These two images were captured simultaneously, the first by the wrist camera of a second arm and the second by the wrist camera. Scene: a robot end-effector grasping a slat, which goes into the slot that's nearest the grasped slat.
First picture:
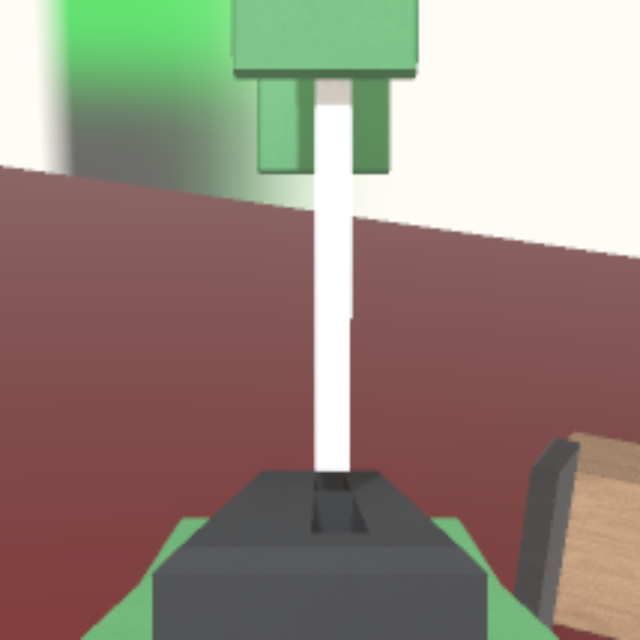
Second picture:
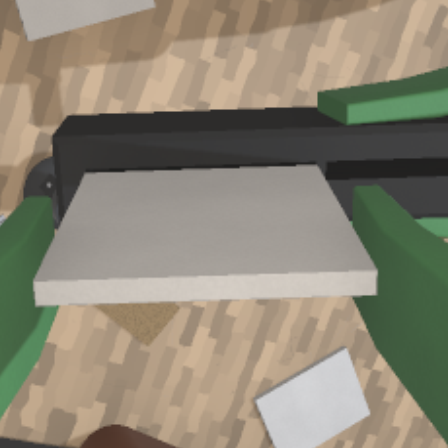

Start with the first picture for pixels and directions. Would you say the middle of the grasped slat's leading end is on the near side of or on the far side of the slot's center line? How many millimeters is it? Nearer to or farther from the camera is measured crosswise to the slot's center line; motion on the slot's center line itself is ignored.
0.0 mm
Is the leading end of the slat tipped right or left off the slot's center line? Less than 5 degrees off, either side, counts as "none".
none
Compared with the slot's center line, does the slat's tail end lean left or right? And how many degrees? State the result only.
0 degrees
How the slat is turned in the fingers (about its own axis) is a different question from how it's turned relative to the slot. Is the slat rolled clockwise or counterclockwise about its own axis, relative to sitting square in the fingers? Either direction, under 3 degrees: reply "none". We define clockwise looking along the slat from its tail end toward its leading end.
none
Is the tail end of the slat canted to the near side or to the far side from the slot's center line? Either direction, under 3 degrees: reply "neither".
neither
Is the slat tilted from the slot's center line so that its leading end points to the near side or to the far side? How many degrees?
0 degrees
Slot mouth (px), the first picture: (331, 480)
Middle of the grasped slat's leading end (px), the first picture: (331, 464)
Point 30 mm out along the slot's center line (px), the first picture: (331, 282)
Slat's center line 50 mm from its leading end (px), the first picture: (331, 127)
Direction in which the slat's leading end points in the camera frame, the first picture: [0.00, 0.99, 0.14]
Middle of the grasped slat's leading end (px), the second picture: (201, 177)
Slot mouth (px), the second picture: (201, 175)
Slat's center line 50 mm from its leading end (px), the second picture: (203, 242)
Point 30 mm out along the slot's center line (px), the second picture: (202, 209)
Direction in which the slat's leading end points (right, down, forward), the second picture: [0.00, -0.35, 0.94]
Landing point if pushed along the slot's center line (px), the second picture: (201, 175)
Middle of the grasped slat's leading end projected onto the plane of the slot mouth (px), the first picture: (331, 480)
